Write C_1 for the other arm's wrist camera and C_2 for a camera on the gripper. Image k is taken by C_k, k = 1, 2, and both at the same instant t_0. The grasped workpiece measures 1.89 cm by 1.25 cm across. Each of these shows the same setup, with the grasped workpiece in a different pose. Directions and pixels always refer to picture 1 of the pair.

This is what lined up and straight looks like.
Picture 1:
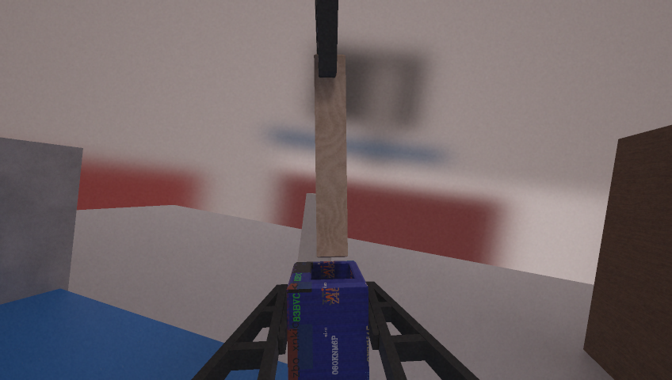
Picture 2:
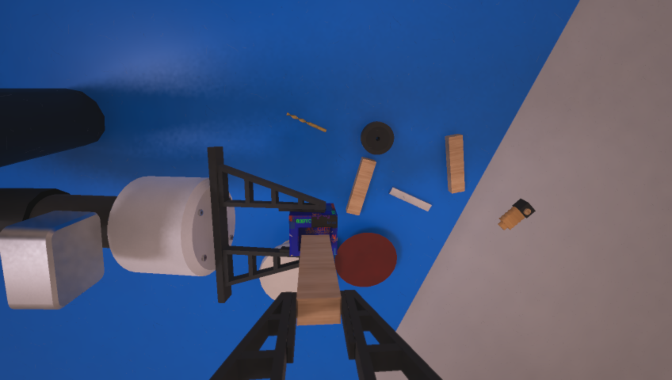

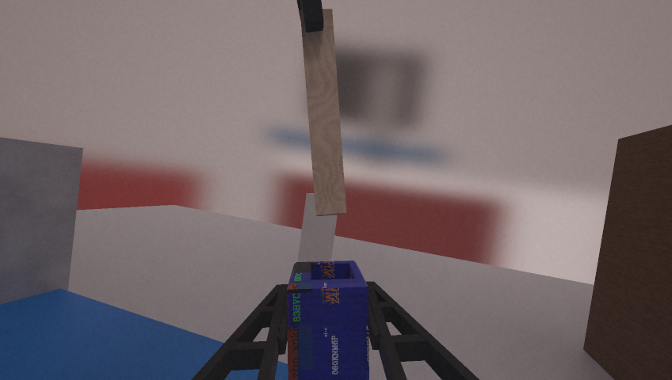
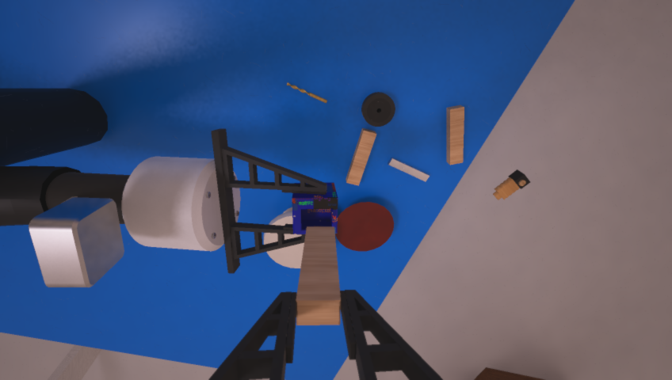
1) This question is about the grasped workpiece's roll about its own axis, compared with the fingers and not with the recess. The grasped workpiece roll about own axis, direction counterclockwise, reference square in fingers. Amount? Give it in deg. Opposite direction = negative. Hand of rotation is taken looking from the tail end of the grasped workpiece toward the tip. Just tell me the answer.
0
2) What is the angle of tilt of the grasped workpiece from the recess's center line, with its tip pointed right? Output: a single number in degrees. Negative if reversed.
+3
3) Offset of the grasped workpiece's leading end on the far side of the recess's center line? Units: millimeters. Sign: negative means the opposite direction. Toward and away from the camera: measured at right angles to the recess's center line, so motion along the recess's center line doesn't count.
+1.9
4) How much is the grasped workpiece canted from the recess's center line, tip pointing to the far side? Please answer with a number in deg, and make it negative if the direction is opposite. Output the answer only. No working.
+3
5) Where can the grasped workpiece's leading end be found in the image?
(330, 212)
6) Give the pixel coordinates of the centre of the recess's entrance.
(331, 269)
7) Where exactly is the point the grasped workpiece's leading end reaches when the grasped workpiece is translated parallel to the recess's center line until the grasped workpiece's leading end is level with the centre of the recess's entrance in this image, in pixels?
(331, 268)
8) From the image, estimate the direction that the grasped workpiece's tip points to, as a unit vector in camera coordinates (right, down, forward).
[0.07, 0.99, 0.07]

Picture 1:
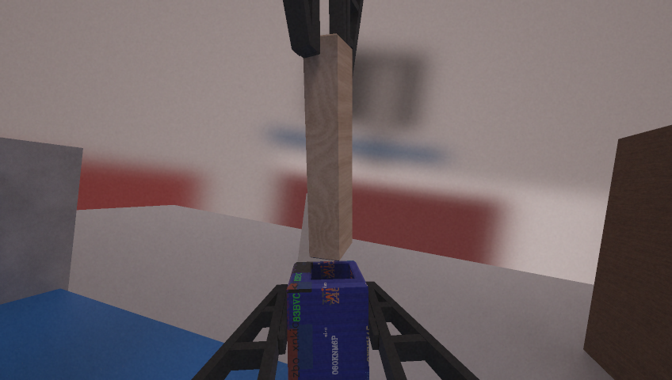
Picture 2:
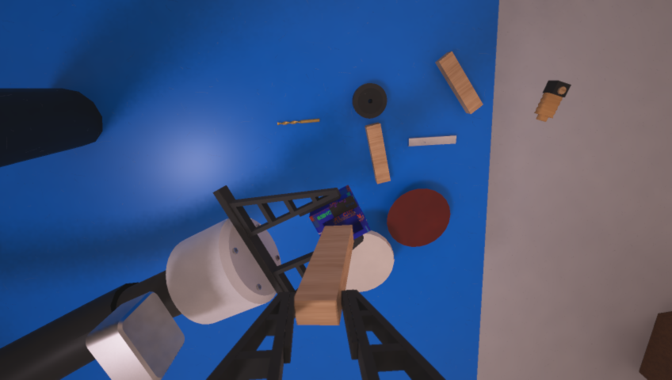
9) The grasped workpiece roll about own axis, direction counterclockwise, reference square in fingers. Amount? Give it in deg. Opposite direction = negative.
+7
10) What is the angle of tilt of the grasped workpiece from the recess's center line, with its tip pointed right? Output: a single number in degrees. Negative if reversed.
0
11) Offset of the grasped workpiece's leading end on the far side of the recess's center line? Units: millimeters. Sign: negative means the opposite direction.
-3.7
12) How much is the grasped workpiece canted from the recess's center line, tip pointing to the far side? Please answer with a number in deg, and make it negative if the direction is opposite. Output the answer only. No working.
+10
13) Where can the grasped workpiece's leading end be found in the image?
(331, 250)
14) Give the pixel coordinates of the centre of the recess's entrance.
(331, 269)
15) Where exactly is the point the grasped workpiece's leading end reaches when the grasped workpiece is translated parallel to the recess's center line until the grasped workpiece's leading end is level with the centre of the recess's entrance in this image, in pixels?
(332, 272)
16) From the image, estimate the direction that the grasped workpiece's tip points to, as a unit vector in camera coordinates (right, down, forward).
[0.01, 0.98, 0.20]

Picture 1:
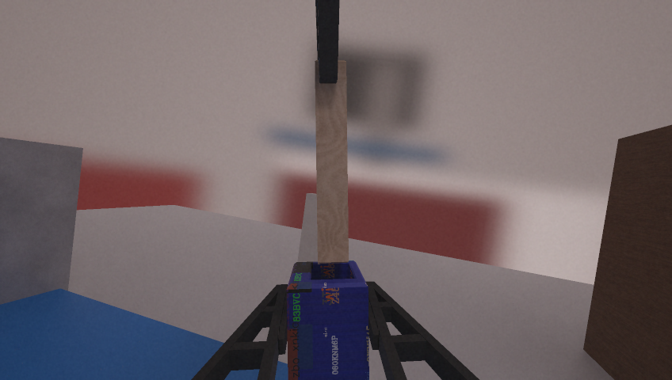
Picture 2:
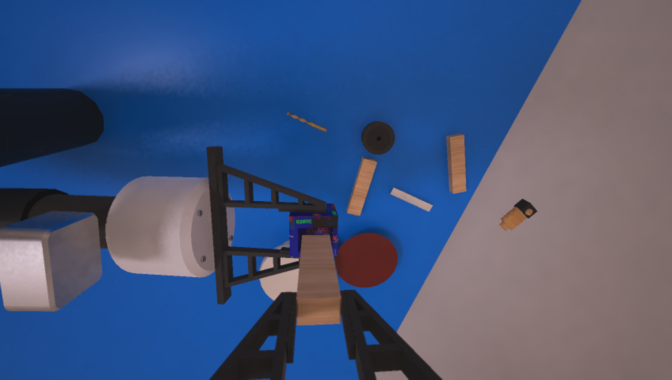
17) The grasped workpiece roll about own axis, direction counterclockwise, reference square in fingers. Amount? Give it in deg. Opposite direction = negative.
0
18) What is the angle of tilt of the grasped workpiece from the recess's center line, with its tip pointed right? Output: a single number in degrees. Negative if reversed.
0
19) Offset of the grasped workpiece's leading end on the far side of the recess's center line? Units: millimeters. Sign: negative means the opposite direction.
+0.2
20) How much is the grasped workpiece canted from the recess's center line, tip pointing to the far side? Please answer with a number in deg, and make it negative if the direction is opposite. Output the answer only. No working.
0
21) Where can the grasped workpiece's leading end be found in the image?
(332, 257)
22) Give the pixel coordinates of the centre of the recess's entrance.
(331, 269)
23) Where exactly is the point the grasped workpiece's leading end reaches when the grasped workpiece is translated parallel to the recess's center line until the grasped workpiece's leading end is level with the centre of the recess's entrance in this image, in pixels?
(332, 269)
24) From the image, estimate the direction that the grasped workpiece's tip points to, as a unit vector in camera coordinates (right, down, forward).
[0.01, 1.00, 0.02]

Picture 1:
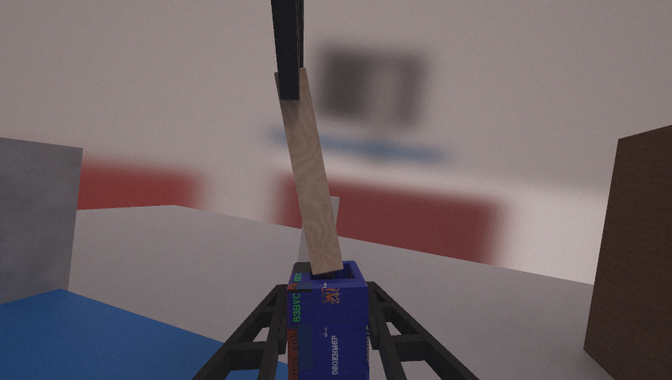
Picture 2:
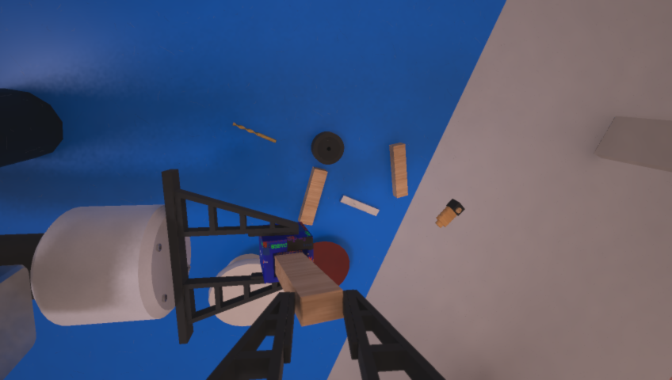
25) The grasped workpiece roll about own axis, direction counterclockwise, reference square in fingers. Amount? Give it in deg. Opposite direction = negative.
+3
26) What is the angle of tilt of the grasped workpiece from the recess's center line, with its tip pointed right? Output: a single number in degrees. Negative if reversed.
+10
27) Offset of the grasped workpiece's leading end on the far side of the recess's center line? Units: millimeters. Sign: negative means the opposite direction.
-2.1
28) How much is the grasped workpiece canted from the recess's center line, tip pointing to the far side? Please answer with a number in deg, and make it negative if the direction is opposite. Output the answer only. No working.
0
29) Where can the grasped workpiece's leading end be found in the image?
(327, 266)
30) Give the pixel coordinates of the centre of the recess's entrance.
(331, 269)
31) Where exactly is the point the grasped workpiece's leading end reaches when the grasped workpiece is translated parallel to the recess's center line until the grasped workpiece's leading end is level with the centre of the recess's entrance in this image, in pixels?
(327, 271)
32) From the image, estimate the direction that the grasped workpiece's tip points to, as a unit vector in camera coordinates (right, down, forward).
[0.19, 0.98, 0.02]

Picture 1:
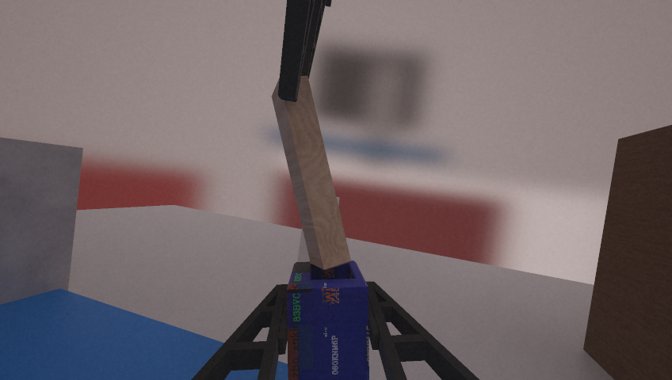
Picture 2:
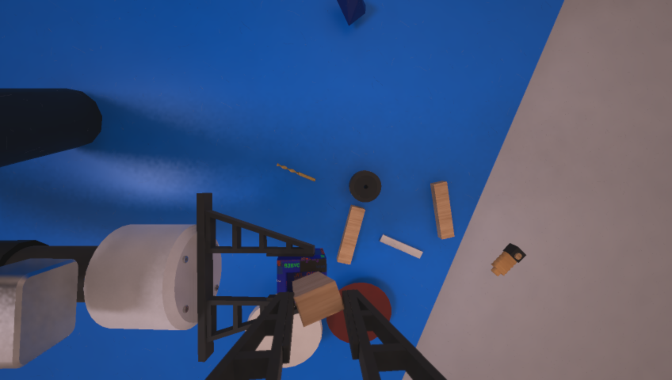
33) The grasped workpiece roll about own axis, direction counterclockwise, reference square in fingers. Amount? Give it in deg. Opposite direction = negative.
+19
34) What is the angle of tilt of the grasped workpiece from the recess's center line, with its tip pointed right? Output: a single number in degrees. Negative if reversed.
+12
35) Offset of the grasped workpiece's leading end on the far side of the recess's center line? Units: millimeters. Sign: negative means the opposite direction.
+2.9
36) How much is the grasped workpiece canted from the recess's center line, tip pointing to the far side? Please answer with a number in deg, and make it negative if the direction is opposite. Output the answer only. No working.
-2
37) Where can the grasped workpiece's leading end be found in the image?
(330, 263)
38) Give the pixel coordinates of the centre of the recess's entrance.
(331, 269)
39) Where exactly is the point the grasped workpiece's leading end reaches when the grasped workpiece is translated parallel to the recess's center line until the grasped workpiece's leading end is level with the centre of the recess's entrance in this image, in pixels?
(330, 268)
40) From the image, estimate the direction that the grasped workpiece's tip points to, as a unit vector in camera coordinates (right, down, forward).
[0.23, 0.97, 0.00]
